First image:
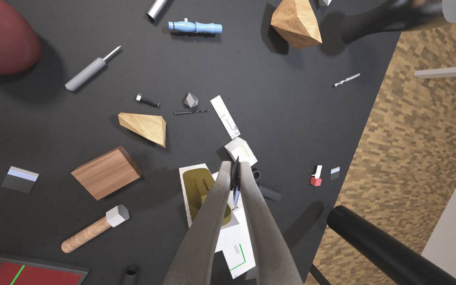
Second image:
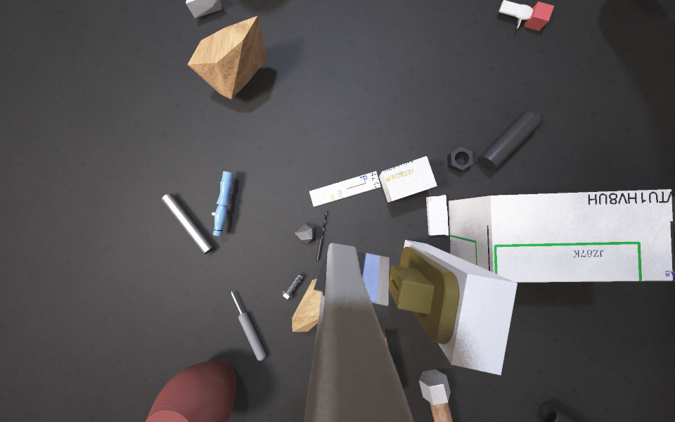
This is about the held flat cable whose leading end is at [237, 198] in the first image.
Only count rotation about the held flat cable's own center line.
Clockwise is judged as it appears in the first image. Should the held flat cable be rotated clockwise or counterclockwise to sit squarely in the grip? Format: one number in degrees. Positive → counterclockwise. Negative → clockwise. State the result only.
9
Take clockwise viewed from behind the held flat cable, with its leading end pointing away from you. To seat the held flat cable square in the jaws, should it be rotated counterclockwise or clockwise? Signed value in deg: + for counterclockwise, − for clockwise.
9
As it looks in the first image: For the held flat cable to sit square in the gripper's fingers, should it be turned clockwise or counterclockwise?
Counterclockwise
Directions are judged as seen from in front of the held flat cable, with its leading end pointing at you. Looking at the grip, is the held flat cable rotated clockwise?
No
